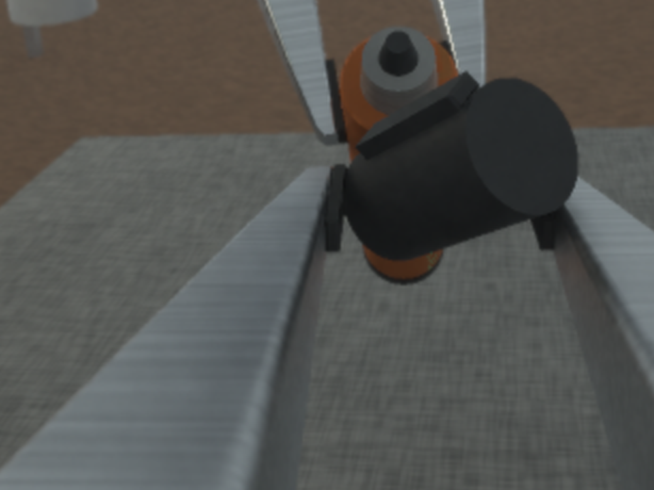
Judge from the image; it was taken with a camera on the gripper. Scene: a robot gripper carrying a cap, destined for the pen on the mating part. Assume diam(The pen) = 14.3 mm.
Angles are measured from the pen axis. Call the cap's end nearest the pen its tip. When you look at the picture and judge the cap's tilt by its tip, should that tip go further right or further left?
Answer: The tip should go further right.
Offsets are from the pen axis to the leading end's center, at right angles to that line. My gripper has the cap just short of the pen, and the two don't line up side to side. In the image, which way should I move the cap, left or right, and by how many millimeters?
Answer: Right, 1.7 mm
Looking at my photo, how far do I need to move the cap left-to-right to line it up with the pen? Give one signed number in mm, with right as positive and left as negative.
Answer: +1.7 mm
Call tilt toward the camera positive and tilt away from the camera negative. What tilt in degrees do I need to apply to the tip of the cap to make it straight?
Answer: +4.7°
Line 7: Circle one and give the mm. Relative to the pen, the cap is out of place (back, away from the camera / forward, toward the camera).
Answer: Forward, toward the camera, 31.7 mm
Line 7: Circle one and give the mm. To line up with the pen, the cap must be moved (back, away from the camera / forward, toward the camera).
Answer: Back, away from the camera, 31.7 mm
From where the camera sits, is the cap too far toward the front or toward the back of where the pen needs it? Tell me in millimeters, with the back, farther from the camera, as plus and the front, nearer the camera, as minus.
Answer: -31.7 mm
